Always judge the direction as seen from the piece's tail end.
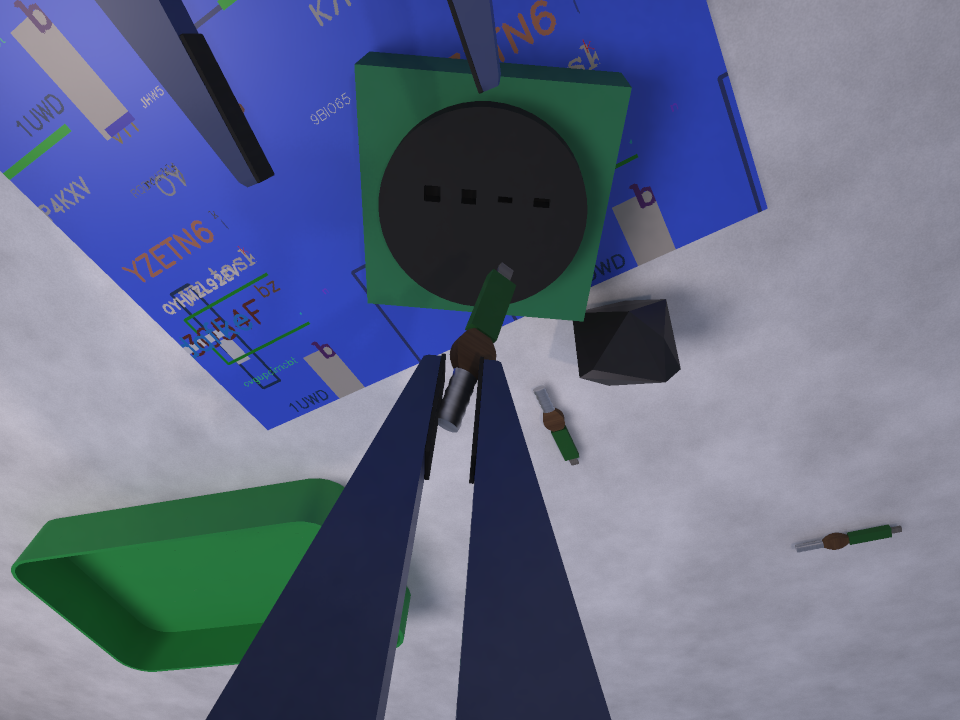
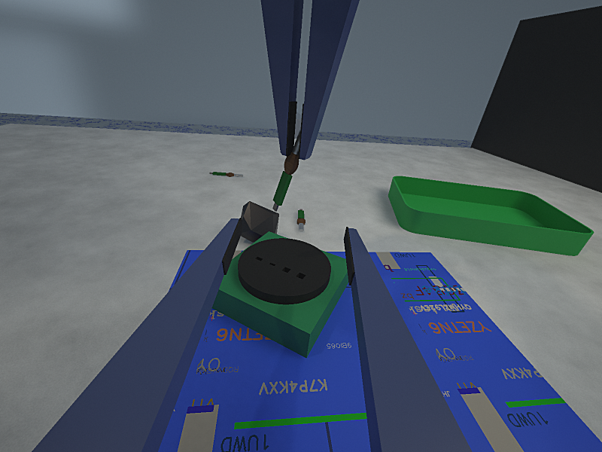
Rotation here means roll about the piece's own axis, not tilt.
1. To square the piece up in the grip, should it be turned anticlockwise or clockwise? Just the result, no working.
Anticlockwise
